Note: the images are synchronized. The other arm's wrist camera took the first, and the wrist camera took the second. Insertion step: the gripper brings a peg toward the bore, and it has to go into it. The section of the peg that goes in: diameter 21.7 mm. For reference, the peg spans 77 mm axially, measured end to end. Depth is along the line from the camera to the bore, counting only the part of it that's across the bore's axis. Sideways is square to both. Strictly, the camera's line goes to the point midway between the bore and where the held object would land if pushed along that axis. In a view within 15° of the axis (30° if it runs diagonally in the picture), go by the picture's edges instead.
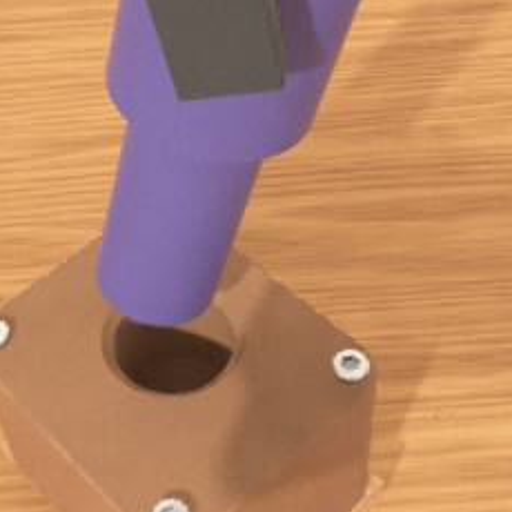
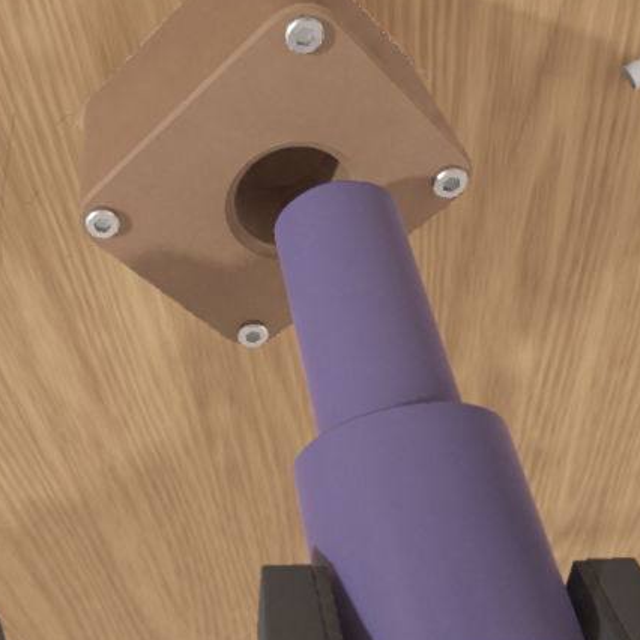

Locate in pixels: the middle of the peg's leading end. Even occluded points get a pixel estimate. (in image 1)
[153, 283]
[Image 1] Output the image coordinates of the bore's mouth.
[172, 335]
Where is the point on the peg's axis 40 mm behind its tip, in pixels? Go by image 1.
[201, 118]
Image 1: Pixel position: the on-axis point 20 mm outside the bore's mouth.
[162, 266]
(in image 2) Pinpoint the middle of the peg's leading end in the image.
[333, 214]
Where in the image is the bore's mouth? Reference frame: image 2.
[294, 204]
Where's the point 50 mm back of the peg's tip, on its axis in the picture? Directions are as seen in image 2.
[405, 478]
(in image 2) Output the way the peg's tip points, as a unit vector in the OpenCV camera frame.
[-0.10, -0.81, 0.58]
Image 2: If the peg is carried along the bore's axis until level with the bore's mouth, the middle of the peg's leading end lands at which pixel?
[324, 189]
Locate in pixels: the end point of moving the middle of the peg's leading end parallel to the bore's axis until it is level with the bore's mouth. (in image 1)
[158, 311]
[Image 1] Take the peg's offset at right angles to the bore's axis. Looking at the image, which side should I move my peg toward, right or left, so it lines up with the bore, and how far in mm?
Right, 1.9 mm
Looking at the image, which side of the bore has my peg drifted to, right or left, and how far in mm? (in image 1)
Left, 1.9 mm
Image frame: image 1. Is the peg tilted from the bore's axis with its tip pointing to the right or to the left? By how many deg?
Left, 16 deg
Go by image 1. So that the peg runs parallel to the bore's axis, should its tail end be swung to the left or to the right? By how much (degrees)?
Left, 16 deg
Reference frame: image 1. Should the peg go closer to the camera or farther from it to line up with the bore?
Closer
